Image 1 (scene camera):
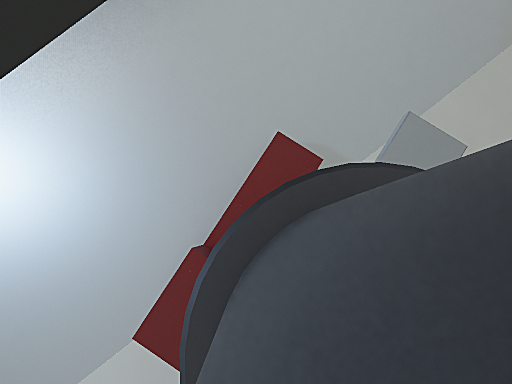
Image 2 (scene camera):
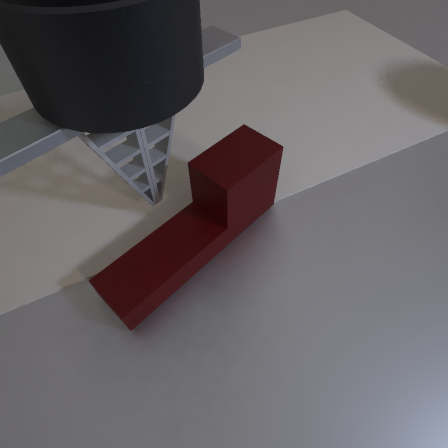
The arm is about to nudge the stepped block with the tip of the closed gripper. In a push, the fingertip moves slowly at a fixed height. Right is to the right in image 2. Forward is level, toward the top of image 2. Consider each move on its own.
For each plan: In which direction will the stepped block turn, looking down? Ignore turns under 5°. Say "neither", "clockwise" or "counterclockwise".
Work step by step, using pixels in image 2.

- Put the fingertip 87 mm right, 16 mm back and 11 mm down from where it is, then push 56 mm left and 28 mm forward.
Center of mass: [210, 212]
Path: [292, 228] to [203, 196]
Looking along the push, its line passes 21 mm right of the center of mass.
Pushing on the right turns it counterclockwise.
Answer: counterclockwise

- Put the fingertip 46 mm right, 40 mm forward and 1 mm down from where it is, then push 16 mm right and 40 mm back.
Center of mass: [210, 212]
Path: [225, 156] to [250, 199]
Looking along the push, its line passes 28 mm left of the center of mass.
Pushing on the left turns it clockwise.
Answer: clockwise

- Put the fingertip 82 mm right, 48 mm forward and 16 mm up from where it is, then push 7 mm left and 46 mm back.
Center of mass: [210, 212]
Path: [279, 129] to [275, 179]
Looking along the push, its line passes 35 mm left of the center of mass.
Pushing on the left turns it clockwise.
Answer: clockwise

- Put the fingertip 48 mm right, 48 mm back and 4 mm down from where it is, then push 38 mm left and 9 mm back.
Center of mass: [210, 212]
Path: [230, 269] to [158, 284]
Looking along the push, its line passes 35 mm left of the center of mass.
Pushing on the left turns it clockwise.
Answer: clockwise

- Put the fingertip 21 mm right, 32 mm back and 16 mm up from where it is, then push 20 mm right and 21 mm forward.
Center of mass: [210, 212]
Path: [179, 224] to [218, 194]
Looking along the push, its line passes 1 mm right of the center of mass.
That leaves almost no lever to turn it.
Answer: neither
